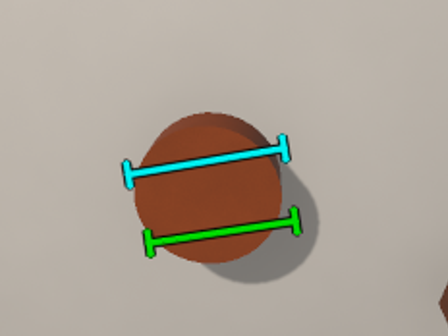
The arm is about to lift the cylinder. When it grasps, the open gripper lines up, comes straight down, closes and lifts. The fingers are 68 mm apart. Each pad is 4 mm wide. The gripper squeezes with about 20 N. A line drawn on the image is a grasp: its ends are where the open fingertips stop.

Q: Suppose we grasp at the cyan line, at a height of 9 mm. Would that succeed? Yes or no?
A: Yes
